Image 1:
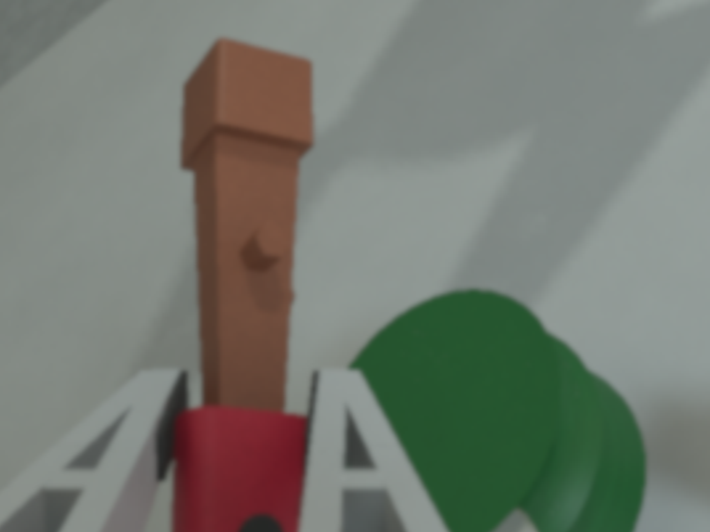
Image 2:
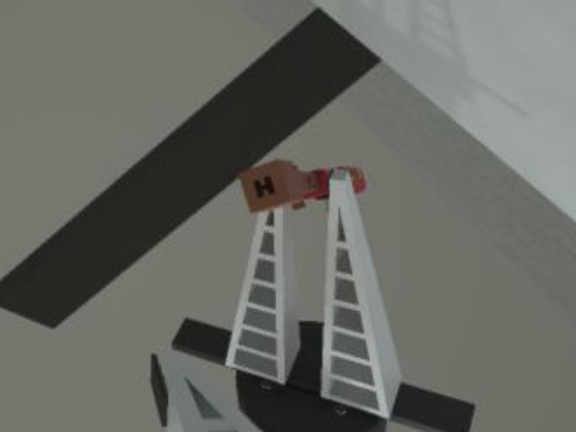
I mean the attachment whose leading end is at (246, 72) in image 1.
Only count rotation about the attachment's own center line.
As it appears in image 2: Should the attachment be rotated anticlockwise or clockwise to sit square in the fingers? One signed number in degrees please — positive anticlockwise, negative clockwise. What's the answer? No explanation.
-28.7
